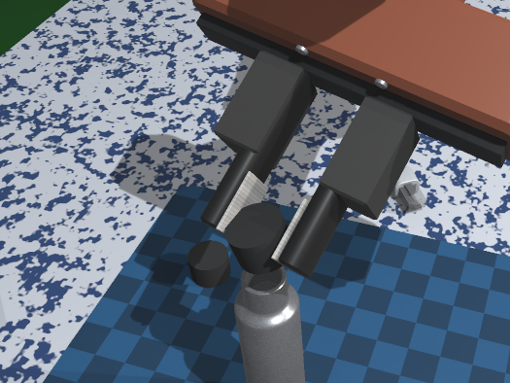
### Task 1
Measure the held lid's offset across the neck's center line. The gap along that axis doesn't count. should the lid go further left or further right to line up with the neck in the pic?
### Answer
further left

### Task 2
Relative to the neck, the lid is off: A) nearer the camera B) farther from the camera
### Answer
A

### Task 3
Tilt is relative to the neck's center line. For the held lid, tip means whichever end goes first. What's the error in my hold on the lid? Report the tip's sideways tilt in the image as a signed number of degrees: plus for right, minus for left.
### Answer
14°
